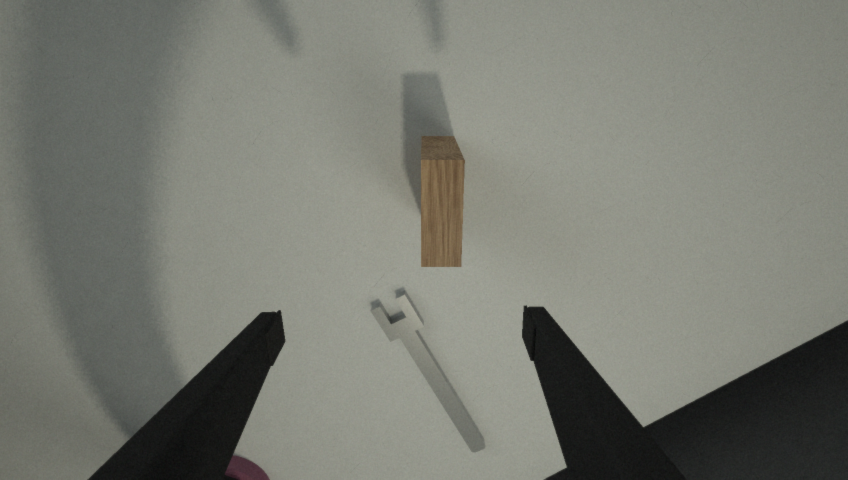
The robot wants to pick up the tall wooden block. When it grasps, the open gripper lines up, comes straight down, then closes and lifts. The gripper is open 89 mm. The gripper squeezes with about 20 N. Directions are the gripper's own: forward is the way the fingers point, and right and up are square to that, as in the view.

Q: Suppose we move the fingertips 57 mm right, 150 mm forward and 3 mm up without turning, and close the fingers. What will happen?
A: A finger hits the tall wooden block on the way in.

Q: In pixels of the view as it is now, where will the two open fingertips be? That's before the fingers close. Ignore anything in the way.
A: [431, 203] and [563, 200]

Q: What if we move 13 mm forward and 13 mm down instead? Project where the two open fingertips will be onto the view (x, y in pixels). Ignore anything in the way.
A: [296, 337] and [513, 332]

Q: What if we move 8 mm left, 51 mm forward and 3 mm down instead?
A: [297, 274] and [483, 271]

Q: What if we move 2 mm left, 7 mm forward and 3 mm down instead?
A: [285, 323] and [514, 318]

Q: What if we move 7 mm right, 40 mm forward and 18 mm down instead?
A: [327, 313] and [518, 310]
